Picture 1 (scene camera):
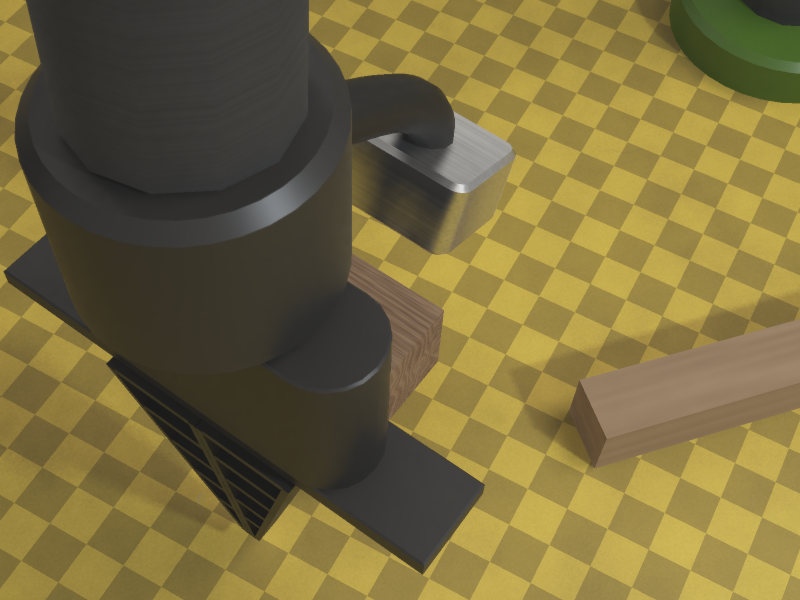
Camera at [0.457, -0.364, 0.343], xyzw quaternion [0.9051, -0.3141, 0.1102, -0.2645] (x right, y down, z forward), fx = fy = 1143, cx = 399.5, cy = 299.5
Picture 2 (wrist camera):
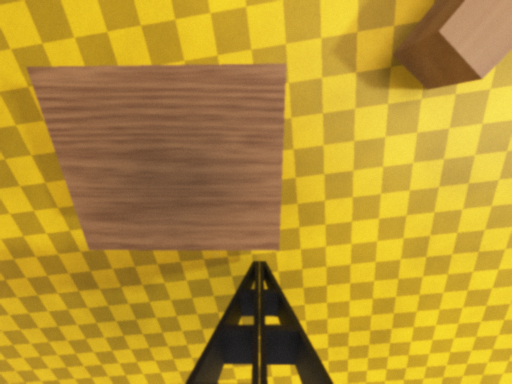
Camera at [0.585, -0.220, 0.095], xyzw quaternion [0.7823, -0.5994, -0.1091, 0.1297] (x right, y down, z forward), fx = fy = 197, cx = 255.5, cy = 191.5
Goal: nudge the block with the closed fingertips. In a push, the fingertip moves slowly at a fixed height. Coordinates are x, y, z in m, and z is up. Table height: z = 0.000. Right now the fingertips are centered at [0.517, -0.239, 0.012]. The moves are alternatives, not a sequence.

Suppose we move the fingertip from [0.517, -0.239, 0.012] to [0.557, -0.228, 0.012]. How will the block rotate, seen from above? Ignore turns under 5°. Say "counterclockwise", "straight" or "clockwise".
counterclockwise

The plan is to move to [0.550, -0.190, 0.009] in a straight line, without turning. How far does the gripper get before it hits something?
About 0.025 m

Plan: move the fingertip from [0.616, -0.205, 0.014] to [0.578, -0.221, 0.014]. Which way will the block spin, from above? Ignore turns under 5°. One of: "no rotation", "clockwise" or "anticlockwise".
clockwise
